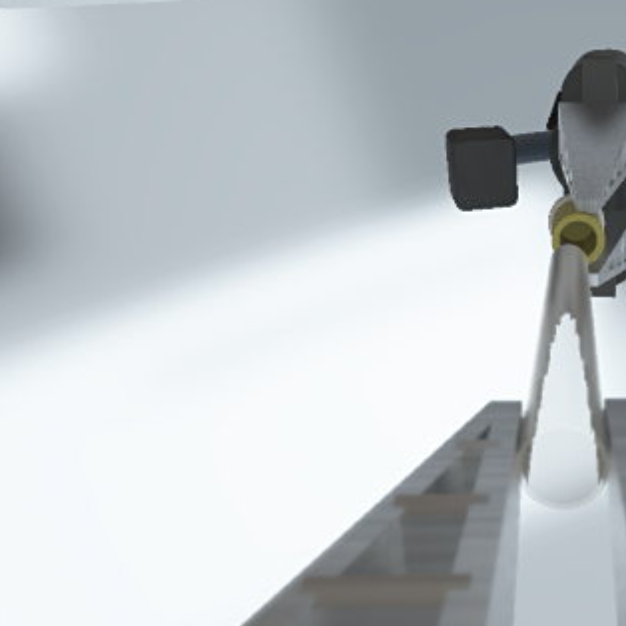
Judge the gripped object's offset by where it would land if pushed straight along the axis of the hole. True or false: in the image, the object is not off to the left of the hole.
False
